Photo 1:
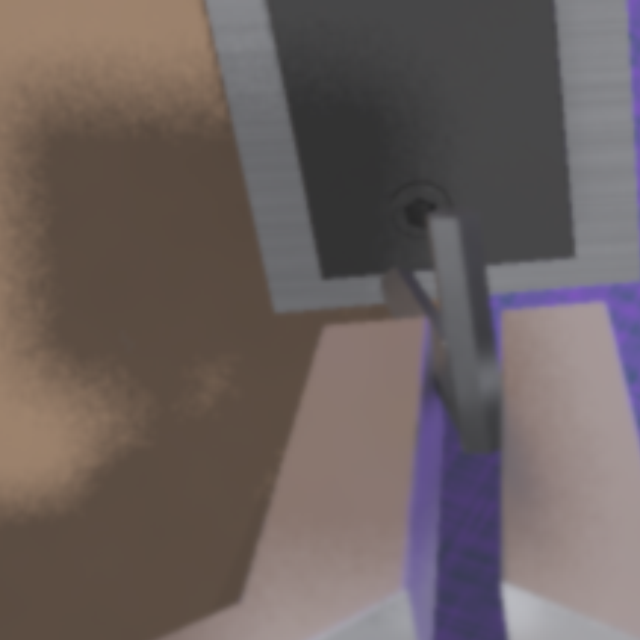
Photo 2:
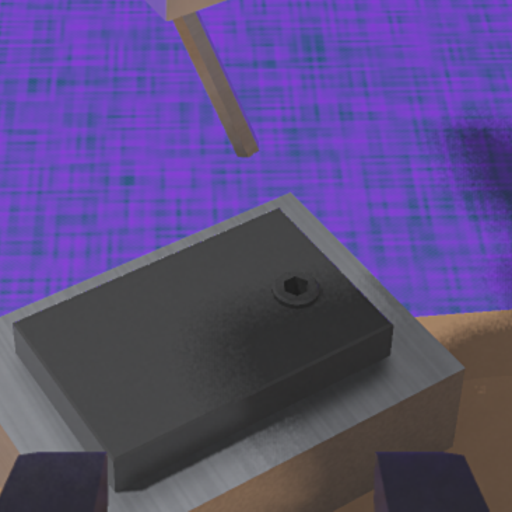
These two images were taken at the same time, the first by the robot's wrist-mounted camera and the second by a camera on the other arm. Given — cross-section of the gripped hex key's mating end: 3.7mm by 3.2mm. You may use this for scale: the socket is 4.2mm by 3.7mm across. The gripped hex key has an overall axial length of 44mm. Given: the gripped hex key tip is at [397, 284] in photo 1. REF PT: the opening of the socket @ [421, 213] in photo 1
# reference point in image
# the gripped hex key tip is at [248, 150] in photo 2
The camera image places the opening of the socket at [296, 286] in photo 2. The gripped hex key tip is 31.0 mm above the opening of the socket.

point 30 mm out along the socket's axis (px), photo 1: [407, 358]
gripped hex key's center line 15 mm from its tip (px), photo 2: [209, 66]
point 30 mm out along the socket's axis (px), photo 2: [304, 135]
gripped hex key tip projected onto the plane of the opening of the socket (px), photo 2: [245, 308]
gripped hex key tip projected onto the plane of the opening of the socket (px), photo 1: [412, 142]

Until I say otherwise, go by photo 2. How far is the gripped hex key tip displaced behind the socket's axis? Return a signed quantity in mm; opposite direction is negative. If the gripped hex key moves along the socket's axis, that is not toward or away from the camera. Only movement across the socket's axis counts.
-5

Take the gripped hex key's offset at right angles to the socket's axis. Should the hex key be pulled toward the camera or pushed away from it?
pushed

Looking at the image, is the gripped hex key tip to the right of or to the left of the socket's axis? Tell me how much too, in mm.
8 mm left

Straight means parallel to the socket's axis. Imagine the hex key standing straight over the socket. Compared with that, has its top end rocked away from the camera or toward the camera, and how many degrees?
Away from the camera, 2 degrees.
